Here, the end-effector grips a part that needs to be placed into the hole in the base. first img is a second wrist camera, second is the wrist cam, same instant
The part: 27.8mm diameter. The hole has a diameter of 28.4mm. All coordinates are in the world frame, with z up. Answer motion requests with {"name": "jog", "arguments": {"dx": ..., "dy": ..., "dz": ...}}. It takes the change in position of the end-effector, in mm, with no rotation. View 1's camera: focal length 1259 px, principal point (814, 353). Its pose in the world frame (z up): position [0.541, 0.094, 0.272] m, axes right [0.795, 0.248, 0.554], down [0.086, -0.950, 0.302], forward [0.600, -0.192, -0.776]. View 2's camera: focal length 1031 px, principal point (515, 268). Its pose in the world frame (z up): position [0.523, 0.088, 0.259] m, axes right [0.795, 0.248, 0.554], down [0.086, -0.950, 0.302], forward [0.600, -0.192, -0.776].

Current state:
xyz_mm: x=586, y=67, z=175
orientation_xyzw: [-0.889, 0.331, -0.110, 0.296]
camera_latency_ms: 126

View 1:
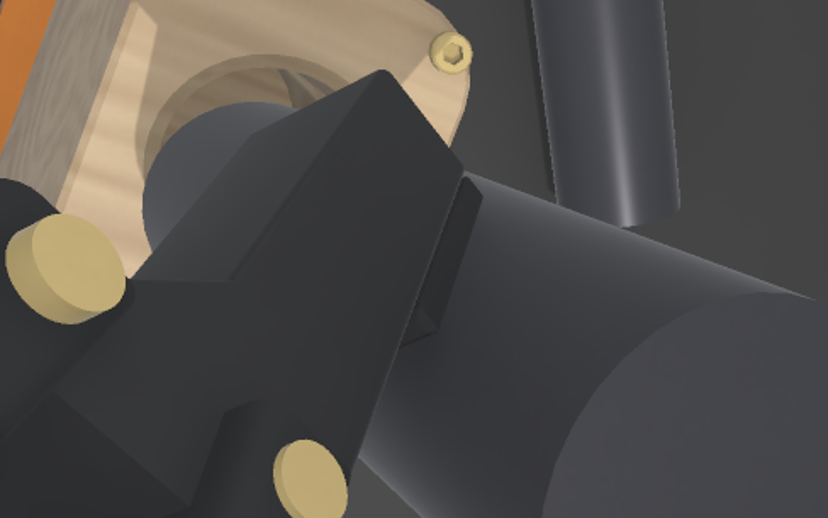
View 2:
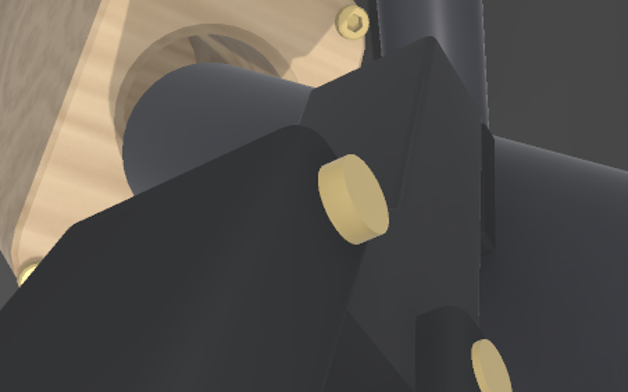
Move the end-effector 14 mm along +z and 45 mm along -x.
{"name": "jog", "arguments": {"dx": -45, "dy": 0, "dz": 14}}
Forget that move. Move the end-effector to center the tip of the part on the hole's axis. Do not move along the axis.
{"name": "jog", "arguments": {"dx": 4, "dy": 3, "dz": 0}}
